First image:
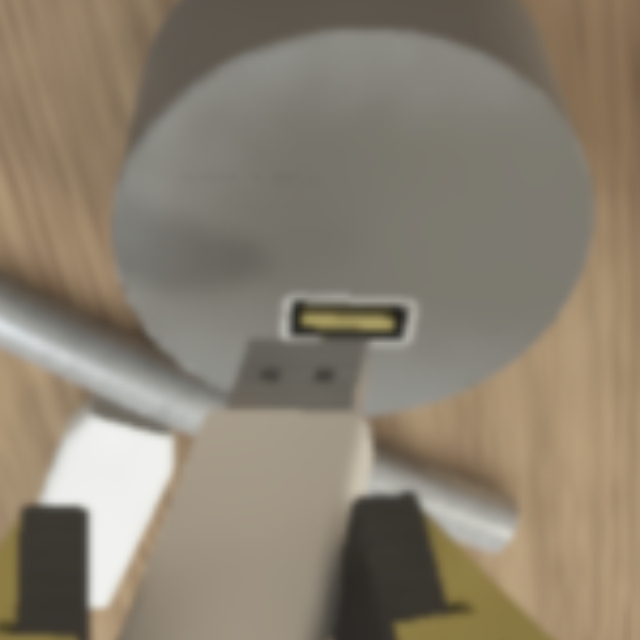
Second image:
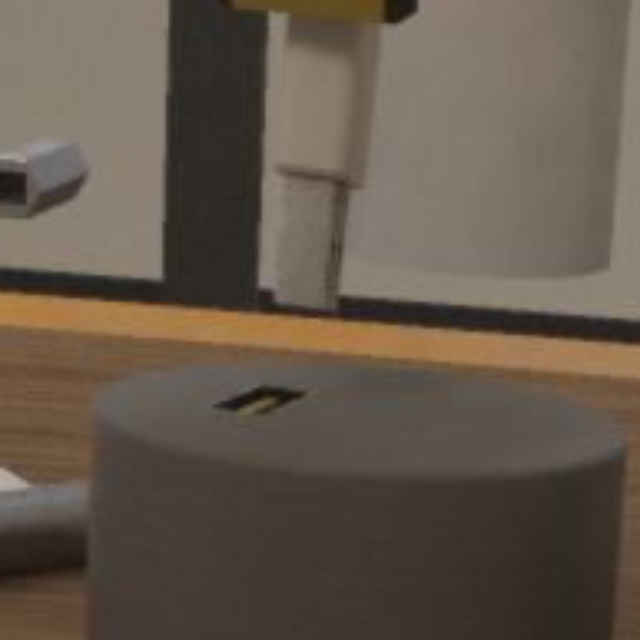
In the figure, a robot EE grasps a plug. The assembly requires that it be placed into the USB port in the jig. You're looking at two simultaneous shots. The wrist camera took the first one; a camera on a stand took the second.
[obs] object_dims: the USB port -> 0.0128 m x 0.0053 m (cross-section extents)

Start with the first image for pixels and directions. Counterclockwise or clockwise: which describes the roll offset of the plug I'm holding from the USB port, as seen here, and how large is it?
Counterclockwise, 13°.
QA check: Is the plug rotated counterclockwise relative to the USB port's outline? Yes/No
Yes
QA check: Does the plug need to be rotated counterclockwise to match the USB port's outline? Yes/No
No
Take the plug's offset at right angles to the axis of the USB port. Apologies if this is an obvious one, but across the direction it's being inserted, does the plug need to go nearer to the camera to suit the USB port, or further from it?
further
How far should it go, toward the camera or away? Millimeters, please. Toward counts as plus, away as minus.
-3 mm
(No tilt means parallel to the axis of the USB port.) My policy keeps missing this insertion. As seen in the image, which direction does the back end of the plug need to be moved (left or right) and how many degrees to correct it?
Right, 10 degrees
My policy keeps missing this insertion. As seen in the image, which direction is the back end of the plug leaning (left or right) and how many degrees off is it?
Left, 10 degrees
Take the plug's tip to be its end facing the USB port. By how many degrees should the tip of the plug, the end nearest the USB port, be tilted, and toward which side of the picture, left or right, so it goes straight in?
10° to the left
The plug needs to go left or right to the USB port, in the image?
Right
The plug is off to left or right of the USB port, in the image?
Left
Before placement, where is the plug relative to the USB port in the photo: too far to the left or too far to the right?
It's too far to the left.
